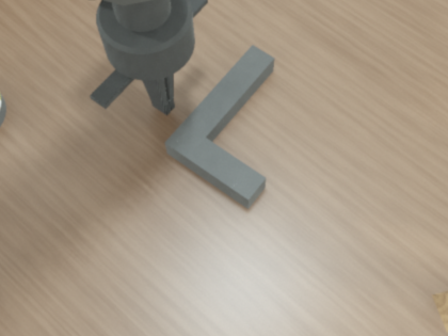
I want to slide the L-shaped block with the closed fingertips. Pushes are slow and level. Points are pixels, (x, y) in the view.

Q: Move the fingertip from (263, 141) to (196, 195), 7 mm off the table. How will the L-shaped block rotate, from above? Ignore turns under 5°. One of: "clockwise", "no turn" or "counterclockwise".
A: clockwise
